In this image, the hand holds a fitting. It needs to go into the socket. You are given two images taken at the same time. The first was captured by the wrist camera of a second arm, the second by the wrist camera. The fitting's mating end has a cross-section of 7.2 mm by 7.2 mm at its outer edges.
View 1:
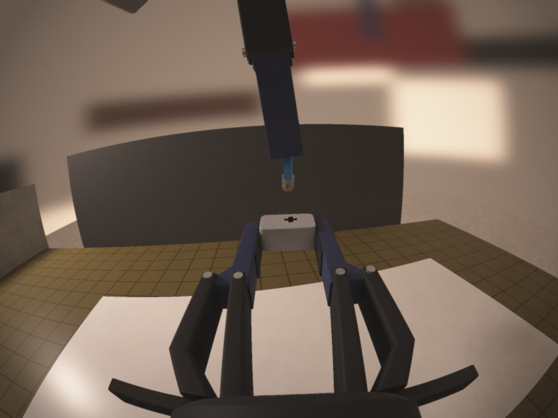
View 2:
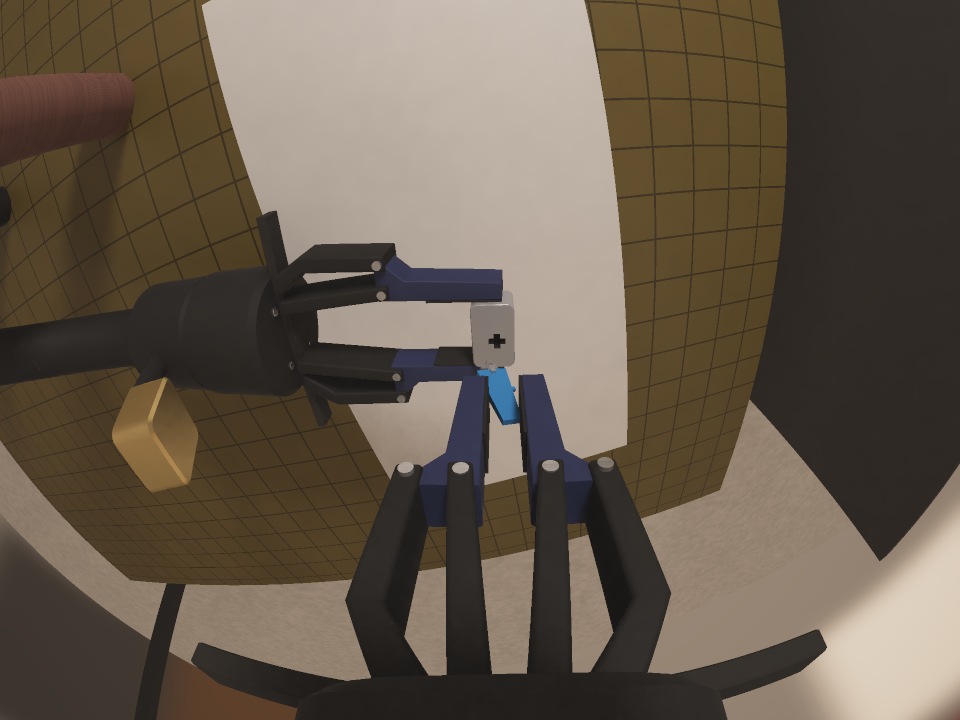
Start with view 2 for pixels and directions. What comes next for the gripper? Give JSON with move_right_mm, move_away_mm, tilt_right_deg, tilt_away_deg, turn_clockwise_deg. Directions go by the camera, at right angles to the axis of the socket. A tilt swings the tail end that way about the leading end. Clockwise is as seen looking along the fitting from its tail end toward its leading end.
{"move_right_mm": 4.5, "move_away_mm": 0.9, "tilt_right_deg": -16, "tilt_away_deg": -3, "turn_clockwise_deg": -8}
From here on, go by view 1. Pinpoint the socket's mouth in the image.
(290,219)
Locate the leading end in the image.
(287,190)
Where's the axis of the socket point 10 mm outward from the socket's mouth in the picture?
(290,205)
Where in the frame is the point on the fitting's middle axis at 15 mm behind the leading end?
(288,165)
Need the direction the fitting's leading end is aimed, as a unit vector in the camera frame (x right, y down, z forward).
[-0.03, 0.99, 0.14]
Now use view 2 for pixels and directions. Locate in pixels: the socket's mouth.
(497,341)
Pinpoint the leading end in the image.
(487,363)
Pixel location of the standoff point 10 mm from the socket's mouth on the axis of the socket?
(497,352)
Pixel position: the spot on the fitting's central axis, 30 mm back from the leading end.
(506,409)
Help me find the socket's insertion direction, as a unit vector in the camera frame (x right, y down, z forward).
[0.00, -0.55, 0.83]
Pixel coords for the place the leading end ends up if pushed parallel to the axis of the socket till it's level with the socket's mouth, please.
(487,339)
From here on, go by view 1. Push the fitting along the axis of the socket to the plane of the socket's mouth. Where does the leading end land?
(289,222)
